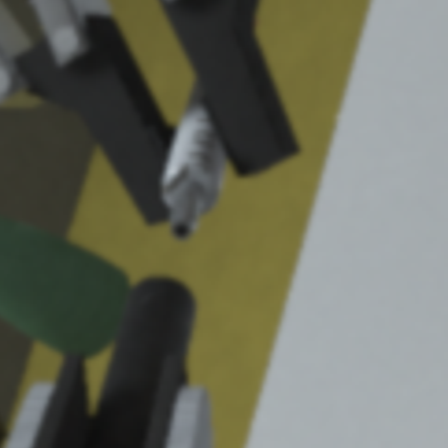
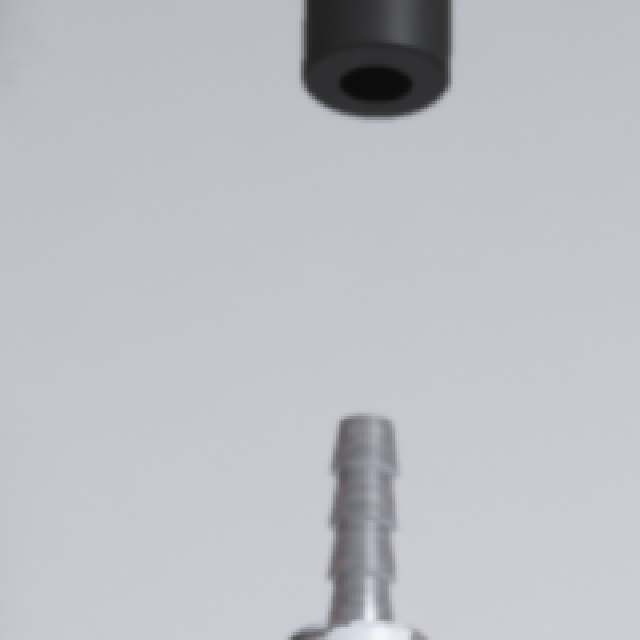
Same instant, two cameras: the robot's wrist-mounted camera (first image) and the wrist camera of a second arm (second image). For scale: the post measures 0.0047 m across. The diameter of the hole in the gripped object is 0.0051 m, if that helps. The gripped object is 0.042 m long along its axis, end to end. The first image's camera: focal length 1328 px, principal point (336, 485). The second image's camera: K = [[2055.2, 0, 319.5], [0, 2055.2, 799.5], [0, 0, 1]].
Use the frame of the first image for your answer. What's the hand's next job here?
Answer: It's lined up and straight, so guide it straight on.
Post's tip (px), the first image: (181, 230)
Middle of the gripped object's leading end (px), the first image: (162, 305)
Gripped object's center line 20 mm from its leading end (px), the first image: (144, 378)
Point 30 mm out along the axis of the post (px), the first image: (157, 324)
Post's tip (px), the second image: (366, 424)
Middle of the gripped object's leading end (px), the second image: (375, 84)
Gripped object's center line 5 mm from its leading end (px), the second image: (377, 17)
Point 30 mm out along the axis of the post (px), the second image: (377, 9)
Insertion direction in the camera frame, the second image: [-0.03, 0.99, -0.16]
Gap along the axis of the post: 24.4 mm
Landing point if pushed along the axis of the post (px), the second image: (366, 424)
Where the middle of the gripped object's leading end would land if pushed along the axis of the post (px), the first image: (181, 230)
